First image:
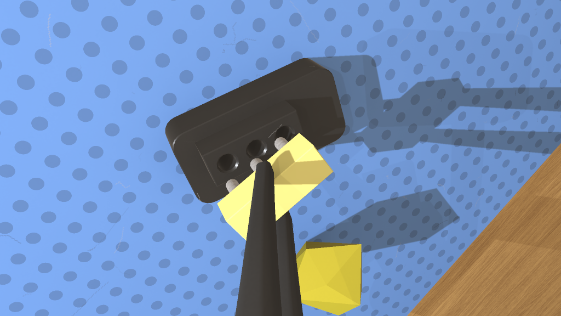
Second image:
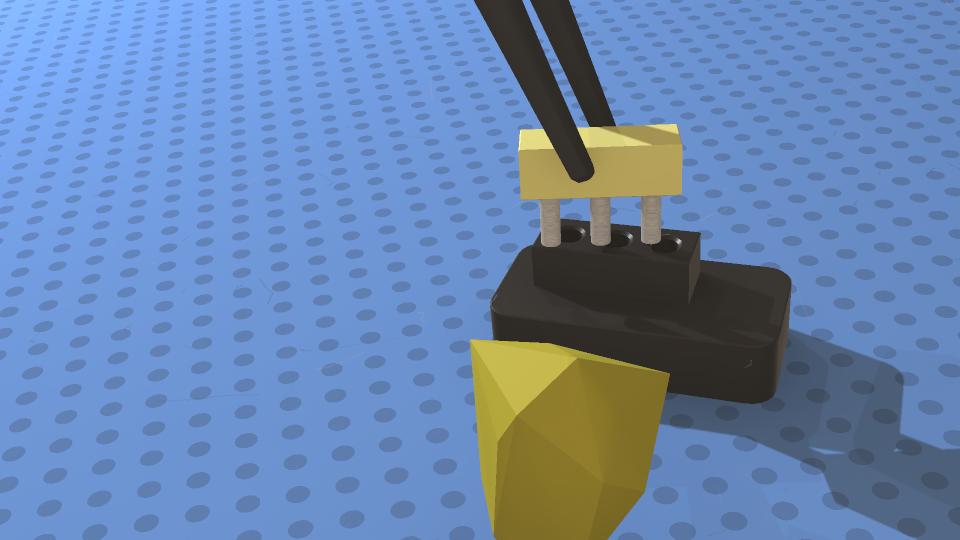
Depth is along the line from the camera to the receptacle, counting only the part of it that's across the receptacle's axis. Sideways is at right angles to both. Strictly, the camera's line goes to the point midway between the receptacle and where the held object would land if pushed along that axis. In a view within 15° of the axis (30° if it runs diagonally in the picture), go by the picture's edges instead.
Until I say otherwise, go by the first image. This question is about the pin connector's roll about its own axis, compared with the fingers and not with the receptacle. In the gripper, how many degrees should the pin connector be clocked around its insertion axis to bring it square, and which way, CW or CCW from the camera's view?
16° CW
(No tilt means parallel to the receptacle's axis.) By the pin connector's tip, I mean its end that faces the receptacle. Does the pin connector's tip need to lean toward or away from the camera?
It needs to lean toward the camera.
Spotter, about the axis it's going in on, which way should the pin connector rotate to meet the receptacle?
Clockwise
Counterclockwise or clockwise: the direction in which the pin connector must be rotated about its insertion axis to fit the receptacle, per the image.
clockwise
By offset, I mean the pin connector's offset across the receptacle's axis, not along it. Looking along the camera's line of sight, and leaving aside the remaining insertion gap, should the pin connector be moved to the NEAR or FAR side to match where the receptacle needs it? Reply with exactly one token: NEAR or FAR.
NEAR
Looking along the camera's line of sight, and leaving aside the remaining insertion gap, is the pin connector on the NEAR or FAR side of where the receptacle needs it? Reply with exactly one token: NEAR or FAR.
FAR
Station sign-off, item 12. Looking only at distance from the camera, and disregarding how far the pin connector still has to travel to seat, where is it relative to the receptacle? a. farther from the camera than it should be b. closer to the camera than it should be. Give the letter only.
a
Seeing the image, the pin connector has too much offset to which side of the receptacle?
The left
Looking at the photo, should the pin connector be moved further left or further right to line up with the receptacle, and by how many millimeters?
Further right, 4 mm
